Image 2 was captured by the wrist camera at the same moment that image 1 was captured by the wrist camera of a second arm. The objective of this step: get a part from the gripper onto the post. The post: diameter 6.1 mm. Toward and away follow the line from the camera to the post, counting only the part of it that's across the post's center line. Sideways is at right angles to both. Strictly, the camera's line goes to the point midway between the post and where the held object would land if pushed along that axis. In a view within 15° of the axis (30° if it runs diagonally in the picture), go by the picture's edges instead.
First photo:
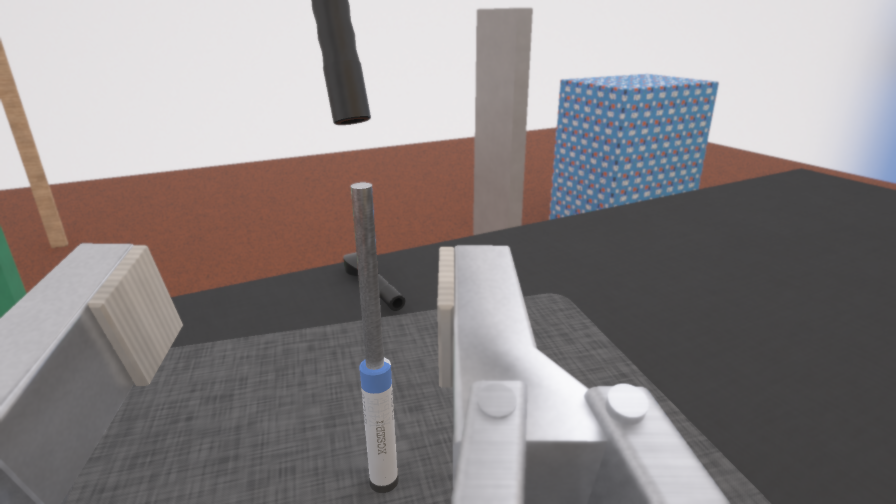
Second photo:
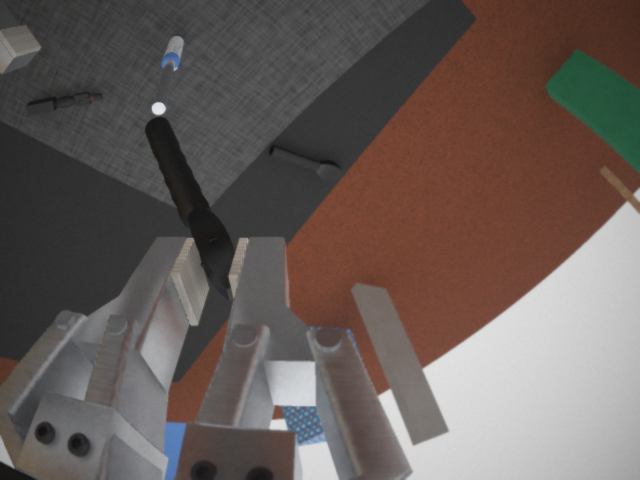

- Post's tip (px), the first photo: [361, 185]
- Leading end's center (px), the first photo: [352, 121]
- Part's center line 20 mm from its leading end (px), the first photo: [338, 47]
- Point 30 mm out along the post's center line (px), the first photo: [352, 76]
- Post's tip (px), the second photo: [158, 108]
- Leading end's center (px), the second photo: [157, 127]
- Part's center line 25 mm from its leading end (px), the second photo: [174, 167]
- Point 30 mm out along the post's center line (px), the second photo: [150, 143]
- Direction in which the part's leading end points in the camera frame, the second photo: [-0.53, -0.75, 0.39]
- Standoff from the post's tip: 18.1 mm
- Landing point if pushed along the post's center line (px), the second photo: [161, 107]
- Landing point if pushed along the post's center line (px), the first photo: [357, 185]
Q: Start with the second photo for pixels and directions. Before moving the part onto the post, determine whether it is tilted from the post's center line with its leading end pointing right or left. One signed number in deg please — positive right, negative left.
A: -20
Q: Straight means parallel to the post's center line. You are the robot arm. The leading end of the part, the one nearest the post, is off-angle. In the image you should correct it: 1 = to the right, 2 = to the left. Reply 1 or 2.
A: 1
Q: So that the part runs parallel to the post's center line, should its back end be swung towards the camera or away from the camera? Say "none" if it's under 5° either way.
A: none
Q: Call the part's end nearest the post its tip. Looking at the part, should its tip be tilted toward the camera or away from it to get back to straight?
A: away
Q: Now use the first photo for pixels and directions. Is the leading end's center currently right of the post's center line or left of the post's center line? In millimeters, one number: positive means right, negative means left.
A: -1.0
